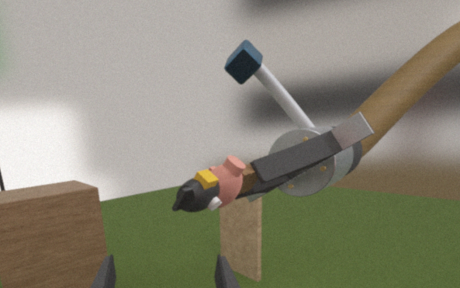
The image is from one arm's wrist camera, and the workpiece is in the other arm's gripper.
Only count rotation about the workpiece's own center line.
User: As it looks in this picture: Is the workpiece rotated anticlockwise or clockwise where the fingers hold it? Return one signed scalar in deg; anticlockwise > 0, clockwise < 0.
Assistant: 21
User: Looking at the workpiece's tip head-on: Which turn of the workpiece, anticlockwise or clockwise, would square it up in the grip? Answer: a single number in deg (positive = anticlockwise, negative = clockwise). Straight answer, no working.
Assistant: -21
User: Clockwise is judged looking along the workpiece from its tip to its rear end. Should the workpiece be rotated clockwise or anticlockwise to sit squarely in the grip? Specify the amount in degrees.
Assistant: 21° clockwise
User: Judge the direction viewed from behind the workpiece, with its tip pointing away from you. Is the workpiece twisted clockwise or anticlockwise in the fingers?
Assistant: Clockwise
